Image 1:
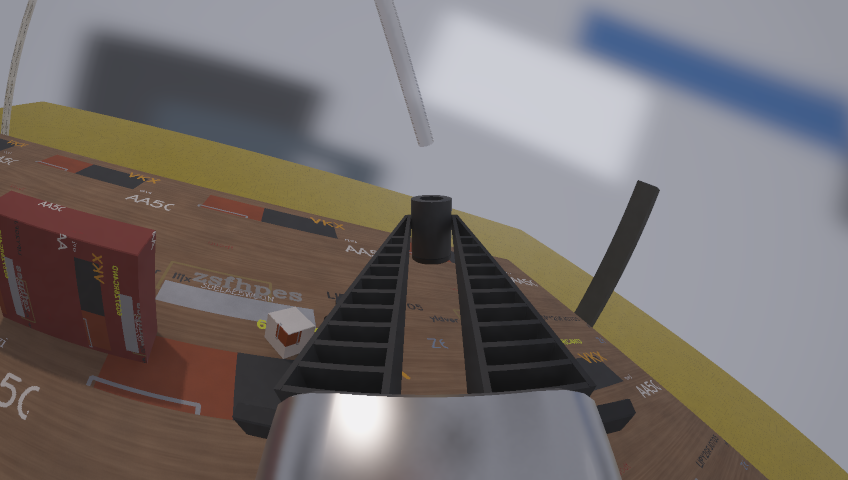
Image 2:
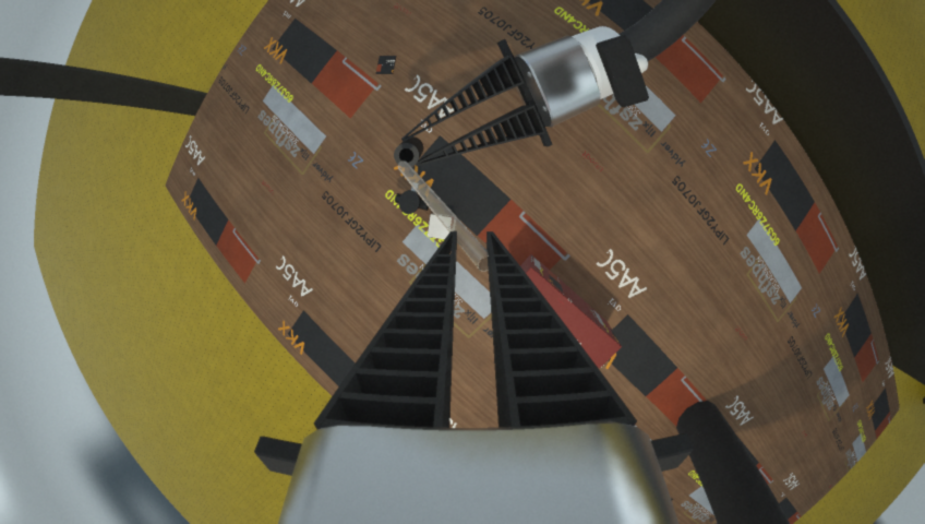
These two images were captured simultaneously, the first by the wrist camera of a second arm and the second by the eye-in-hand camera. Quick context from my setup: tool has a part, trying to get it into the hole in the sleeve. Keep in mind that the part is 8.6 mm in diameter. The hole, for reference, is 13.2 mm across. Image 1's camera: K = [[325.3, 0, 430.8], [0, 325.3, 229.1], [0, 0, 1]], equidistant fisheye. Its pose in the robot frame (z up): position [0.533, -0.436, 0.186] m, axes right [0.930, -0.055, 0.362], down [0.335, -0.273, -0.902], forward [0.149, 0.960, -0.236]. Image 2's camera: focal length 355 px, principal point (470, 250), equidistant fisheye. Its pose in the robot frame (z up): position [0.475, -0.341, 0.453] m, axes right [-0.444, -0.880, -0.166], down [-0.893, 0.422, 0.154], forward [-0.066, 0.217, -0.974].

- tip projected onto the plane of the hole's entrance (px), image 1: (426, 198)
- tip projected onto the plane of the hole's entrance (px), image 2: (408, 157)
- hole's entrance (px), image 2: (406, 155)

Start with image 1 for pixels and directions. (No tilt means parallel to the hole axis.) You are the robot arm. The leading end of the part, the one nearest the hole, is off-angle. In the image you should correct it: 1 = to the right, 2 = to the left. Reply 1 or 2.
2

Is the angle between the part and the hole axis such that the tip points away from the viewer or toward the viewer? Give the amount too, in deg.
away, 20.1°

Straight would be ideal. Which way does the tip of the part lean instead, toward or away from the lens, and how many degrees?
Away from the lens, 20.1°
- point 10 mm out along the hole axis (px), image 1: (431, 180)
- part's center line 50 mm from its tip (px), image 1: (399, 52)
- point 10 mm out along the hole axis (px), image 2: (404, 158)

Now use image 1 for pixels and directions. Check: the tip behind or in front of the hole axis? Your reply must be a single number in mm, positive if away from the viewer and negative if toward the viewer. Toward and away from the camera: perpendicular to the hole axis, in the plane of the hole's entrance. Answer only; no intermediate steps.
-1.1

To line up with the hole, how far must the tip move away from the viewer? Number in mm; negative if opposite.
+1.1
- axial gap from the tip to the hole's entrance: 29.8 mm
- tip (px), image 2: (403, 166)
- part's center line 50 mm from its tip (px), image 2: (421, 188)
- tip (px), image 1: (426, 143)
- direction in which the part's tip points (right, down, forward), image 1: [0.25, 0.78, 0.57]
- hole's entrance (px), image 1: (431, 198)
